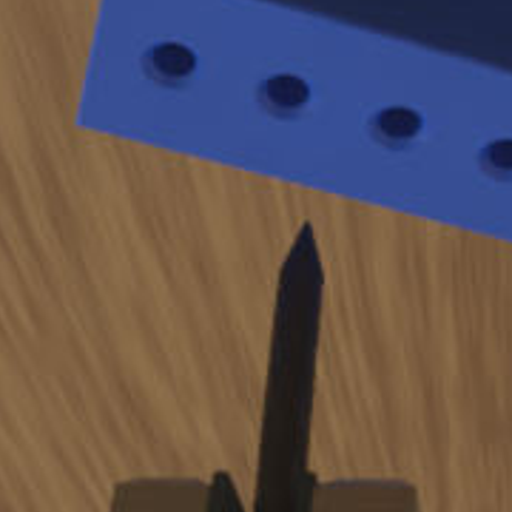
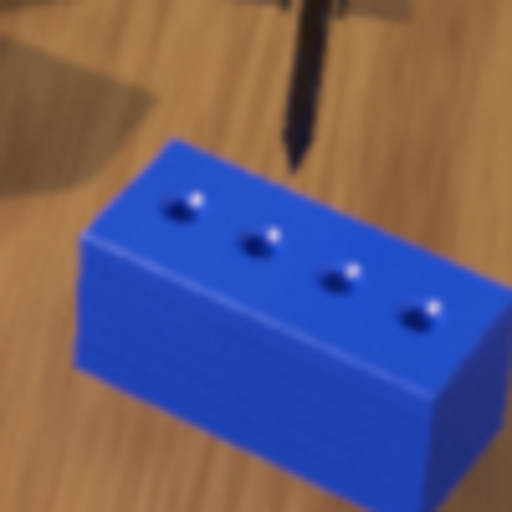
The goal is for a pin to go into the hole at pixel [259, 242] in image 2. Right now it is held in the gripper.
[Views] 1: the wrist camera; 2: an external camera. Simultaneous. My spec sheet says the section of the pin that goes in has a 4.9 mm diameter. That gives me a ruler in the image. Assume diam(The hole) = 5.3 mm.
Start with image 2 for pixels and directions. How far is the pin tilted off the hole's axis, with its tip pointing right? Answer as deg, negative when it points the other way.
-2
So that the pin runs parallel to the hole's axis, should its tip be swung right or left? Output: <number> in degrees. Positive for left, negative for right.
-2
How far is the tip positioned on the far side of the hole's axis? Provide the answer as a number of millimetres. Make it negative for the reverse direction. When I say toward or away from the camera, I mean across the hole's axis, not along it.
-3.1
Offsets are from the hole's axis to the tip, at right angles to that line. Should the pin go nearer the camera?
No
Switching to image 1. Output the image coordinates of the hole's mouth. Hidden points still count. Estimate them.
(286, 97)
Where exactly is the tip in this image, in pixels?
(307, 223)
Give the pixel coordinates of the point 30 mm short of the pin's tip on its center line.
(283, 458)
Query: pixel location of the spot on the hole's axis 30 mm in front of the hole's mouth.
(246, 302)
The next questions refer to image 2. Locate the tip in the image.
(292, 175)
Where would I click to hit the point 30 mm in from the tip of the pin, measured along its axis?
(314, 19)
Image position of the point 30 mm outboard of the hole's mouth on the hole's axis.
(271, 92)
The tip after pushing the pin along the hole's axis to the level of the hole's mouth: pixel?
(285, 258)
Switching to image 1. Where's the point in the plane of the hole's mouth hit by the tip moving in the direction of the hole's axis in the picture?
(326, 114)
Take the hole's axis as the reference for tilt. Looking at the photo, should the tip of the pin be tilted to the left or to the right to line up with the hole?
To the right.
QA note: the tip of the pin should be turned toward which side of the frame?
Right
